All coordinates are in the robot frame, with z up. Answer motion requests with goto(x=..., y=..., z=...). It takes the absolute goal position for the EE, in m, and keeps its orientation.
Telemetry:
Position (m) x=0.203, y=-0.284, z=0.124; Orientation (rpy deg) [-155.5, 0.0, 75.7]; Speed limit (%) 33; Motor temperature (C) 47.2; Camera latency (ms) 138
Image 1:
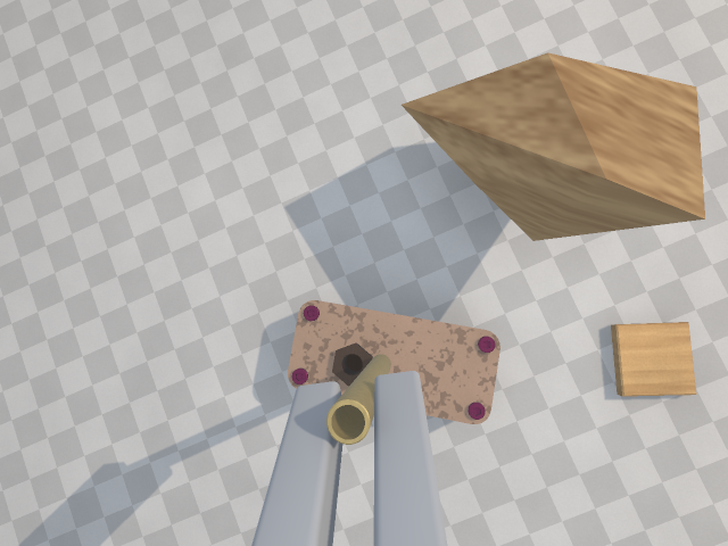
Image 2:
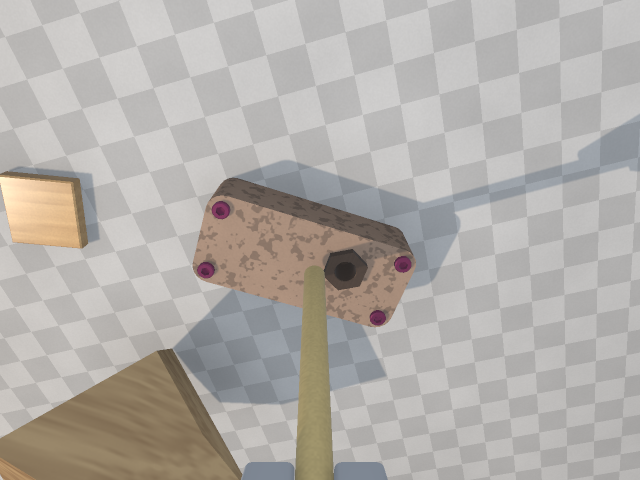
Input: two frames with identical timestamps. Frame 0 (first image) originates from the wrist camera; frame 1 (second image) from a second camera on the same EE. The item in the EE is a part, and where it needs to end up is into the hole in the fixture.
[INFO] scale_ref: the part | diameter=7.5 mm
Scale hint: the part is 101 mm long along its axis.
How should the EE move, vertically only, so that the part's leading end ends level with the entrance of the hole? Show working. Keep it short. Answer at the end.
Now at x=0.203, y=-0.284, z=0.124
Move by x=0.000, y=0.000, z=-0.004
x: 0.203 + 0.000 = 0.203
y: -0.284 + 0.000 = -0.284
z: 0.124 - 0.004 = 0.120
Answer: goto(x=0.203, y=-0.284, z=0.120)
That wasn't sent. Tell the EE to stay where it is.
goto(x=0.203, y=-0.284, z=0.124)
